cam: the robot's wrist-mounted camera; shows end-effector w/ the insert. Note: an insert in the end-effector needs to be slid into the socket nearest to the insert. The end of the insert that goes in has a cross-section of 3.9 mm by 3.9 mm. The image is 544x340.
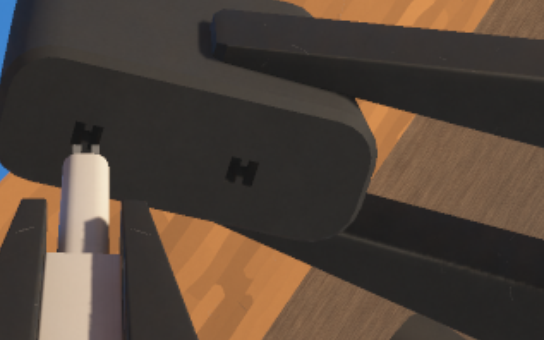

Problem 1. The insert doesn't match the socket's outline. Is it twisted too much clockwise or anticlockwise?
anticlockwise
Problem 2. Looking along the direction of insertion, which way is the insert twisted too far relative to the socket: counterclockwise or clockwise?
counterclockwise
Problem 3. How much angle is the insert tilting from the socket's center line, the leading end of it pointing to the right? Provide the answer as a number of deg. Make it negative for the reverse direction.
0
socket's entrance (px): (86, 136)
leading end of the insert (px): (86, 156)
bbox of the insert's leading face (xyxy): [72, 144, 99, 167]
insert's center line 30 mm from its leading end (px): (82, 286)
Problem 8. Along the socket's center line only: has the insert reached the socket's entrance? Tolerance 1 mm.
no
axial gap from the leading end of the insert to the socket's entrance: 5.9 mm
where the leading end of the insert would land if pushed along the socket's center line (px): (86, 135)
